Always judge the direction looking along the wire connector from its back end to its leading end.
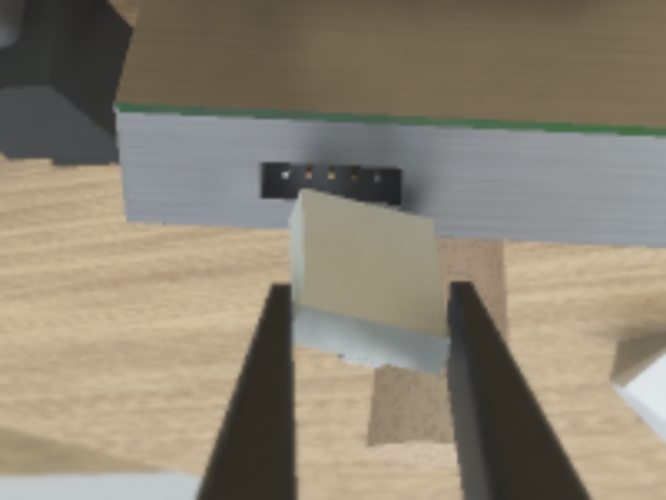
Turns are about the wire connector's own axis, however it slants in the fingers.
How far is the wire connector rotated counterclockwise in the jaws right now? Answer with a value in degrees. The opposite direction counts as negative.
-17

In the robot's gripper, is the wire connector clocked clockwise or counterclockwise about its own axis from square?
clockwise
